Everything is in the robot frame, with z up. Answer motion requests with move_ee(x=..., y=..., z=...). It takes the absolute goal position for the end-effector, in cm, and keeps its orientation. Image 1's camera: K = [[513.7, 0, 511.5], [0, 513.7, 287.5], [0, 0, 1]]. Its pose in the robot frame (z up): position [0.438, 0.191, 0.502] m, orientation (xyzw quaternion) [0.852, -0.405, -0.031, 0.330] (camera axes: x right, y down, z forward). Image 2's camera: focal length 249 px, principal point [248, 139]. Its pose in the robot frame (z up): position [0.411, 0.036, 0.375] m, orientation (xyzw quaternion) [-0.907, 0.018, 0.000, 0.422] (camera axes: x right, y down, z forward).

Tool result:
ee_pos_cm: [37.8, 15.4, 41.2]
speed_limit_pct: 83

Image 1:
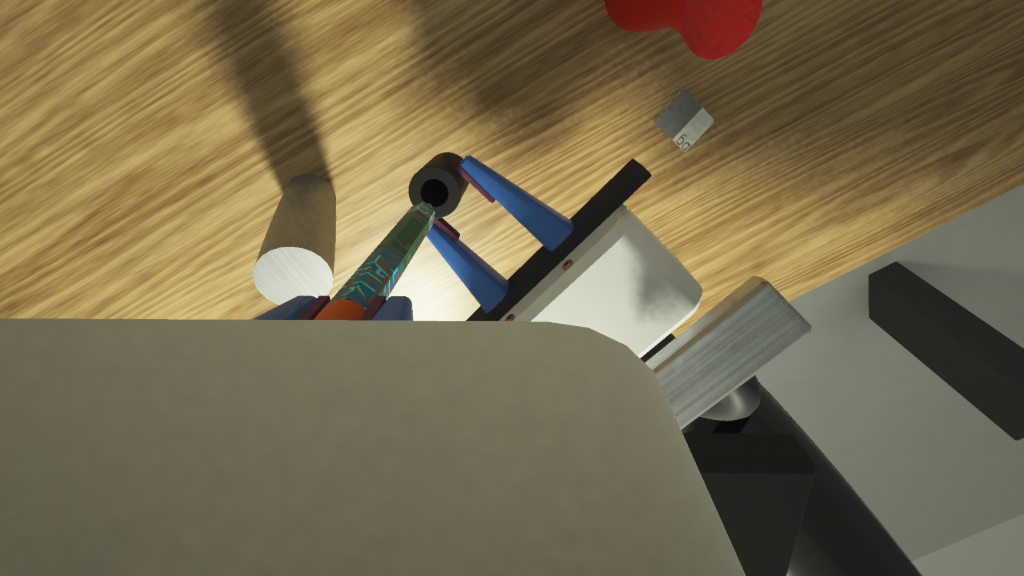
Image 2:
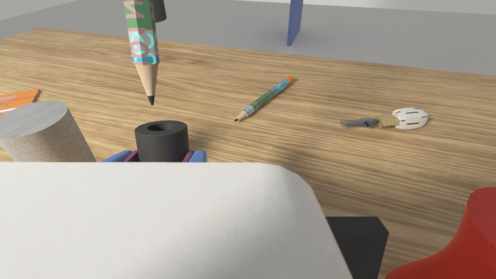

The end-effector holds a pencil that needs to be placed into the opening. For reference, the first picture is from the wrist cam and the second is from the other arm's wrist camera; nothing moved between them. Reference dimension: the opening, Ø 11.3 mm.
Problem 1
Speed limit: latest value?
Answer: 83%
